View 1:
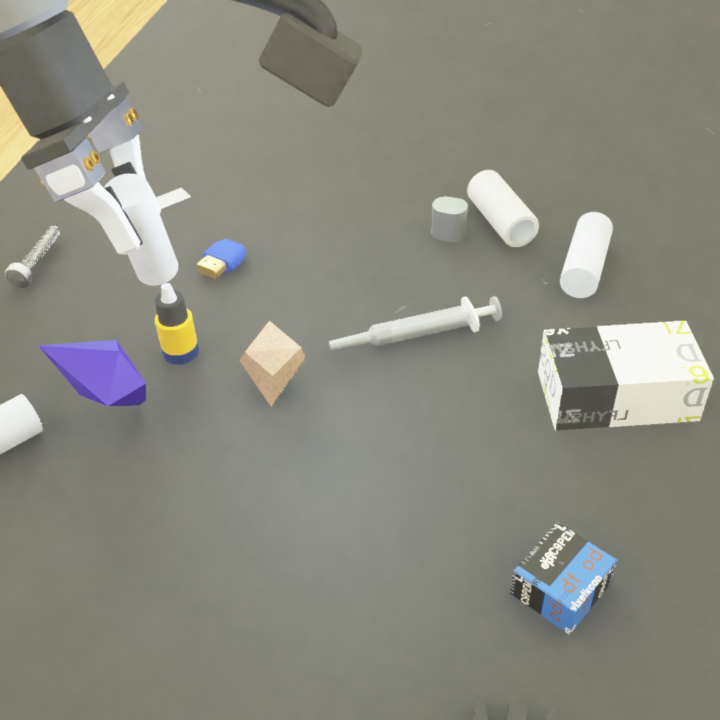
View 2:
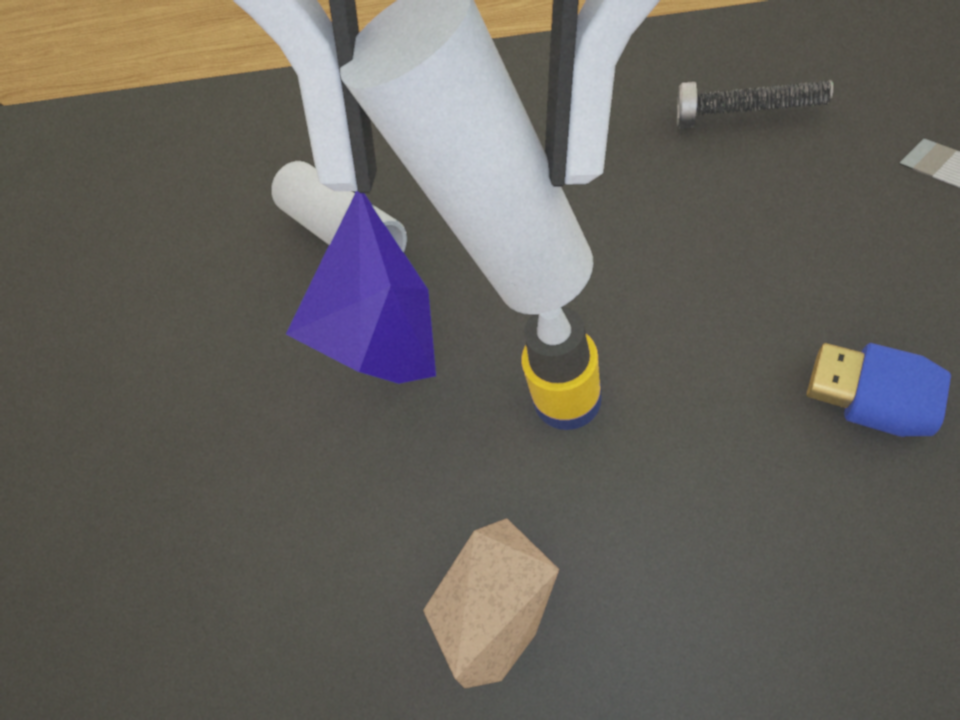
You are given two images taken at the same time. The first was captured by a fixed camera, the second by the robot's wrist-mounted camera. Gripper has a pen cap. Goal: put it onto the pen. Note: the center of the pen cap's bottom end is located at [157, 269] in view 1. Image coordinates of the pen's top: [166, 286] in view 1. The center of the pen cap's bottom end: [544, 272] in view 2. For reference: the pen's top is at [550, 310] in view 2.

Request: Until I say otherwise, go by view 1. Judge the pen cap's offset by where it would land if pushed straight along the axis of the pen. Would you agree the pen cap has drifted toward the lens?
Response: No
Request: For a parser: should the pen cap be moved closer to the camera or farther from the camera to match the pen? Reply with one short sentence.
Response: It should be moved closer to the camera.
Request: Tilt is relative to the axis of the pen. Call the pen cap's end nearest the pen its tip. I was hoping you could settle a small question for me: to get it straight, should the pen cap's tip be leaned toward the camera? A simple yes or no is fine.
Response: Yes
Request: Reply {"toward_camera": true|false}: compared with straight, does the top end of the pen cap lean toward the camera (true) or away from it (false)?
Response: {"toward_camera": true}
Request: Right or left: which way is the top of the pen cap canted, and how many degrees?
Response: Left, 6 degrees
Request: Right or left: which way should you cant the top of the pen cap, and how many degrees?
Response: Right, 6 degrees
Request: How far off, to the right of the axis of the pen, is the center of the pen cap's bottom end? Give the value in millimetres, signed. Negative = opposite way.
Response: -2.2
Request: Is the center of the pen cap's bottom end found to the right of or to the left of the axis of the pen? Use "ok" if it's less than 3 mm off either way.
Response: ok
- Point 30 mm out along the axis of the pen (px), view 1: [155, 237]
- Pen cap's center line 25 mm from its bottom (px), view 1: [144, 236]
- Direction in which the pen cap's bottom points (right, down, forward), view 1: [0.08, 0.55, 0.83]
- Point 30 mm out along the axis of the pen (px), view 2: [532, 217]
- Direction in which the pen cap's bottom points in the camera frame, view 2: [0.44, 0.48, 0.76]
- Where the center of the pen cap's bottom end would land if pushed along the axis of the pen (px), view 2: [550, 301]
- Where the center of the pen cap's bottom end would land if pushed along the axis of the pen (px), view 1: [161, 285]
